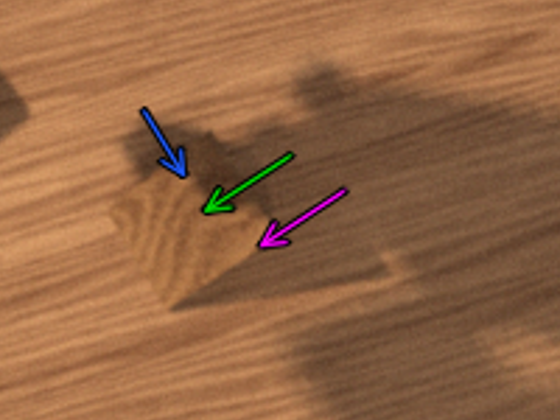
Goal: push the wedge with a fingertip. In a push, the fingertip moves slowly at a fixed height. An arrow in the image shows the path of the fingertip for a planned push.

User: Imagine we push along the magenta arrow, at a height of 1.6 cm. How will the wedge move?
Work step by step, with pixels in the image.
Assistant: The push goes from (344, 191) to (262, 245).
In the image, it goes mostly left.
The center of mass is at (205, 212).
The push's line passes below the center of mass.
Pushing left, below the center of mass, turns it clockwise.
Answer: It slides, and turns clockwise by about 20° (seen from above).
